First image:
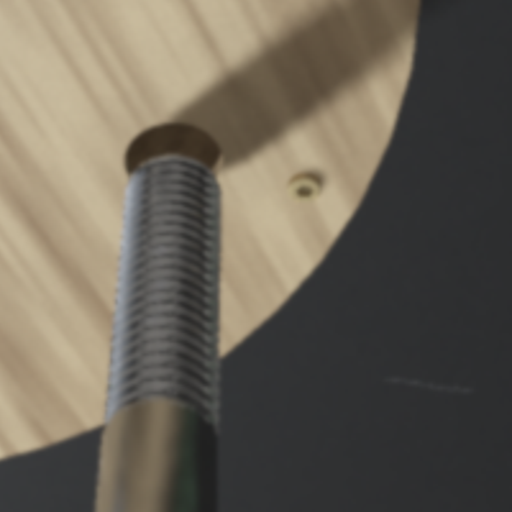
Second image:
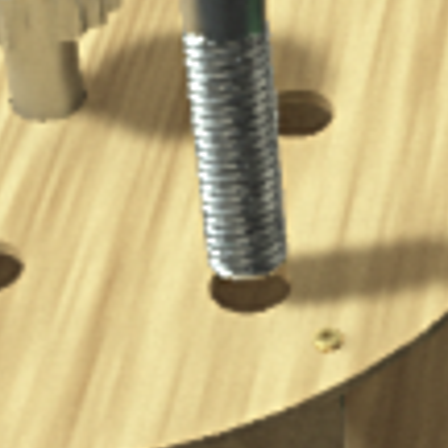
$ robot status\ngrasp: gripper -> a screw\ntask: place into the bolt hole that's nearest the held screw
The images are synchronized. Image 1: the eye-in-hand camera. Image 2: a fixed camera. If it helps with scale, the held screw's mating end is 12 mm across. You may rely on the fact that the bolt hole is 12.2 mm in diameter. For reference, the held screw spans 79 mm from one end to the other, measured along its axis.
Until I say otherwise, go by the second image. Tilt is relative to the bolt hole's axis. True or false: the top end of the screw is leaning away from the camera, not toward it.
True
